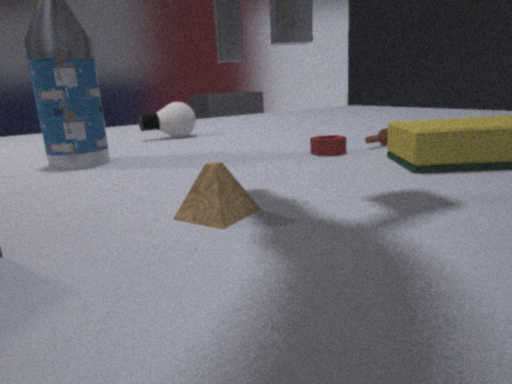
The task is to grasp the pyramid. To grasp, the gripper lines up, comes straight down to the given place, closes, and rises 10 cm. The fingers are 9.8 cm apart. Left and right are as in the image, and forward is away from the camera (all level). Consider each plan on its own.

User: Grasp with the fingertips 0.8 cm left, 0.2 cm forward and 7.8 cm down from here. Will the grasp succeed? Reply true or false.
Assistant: false

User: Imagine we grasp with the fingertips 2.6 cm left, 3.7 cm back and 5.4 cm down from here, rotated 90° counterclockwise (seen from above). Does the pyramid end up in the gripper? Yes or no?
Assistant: No

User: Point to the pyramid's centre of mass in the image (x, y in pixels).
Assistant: (216, 199)
